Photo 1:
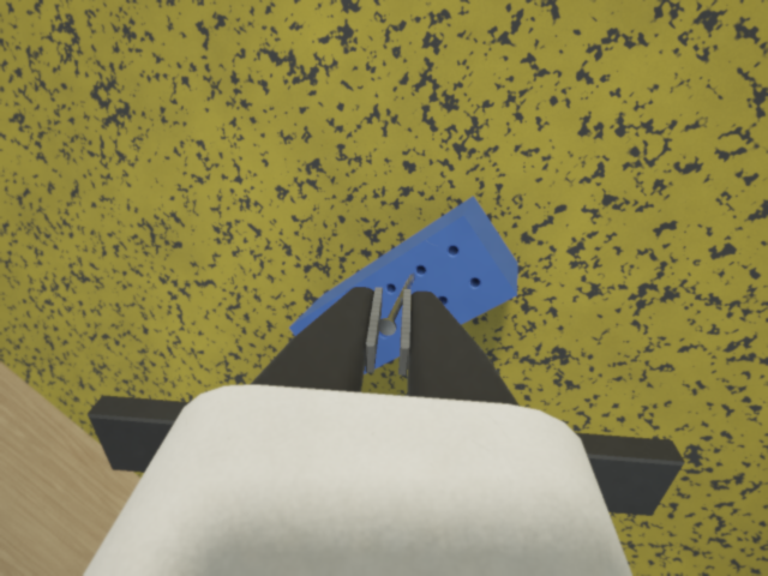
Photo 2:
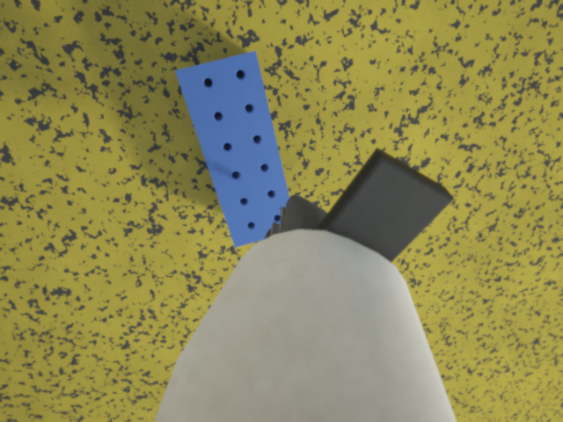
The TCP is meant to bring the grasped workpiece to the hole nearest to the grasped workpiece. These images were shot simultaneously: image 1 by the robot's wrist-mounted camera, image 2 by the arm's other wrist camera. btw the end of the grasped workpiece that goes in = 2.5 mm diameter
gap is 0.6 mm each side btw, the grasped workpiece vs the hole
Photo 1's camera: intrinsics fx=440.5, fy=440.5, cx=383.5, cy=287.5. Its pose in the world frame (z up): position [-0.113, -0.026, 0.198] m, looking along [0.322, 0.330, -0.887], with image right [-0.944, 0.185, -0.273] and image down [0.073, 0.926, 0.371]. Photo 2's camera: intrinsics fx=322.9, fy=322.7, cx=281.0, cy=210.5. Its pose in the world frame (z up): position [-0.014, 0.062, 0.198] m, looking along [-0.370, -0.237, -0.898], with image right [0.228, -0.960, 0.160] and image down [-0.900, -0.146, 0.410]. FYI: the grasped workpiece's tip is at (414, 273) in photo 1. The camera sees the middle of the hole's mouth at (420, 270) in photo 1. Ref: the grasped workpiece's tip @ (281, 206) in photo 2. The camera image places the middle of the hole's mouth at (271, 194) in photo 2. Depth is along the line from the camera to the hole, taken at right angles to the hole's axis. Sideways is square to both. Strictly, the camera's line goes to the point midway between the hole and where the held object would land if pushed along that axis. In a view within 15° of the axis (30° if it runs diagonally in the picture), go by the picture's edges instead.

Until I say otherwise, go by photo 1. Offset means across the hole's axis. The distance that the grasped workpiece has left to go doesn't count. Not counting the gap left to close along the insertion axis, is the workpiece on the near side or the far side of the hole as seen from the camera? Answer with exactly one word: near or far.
near

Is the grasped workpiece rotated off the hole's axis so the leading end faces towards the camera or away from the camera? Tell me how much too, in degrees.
Towards, 5°

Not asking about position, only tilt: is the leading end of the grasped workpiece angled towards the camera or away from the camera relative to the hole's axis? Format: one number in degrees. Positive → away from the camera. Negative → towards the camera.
-5

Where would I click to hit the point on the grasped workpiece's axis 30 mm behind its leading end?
(393, 314)

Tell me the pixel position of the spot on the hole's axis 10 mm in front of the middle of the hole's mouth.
(415, 279)

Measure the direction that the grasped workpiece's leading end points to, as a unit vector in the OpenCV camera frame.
[0.27, -0.45, 0.85]

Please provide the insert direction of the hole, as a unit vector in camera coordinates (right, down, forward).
[0.27, -0.37, 0.89]

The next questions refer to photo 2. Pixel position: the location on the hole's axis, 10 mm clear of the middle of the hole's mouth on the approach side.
(273, 201)

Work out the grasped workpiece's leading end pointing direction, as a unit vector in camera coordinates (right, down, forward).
[-0.08, -0.38, 0.92]

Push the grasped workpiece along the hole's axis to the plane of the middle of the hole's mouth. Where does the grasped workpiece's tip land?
(277, 196)

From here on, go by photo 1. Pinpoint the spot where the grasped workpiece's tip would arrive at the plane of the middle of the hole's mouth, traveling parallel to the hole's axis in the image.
(421, 261)
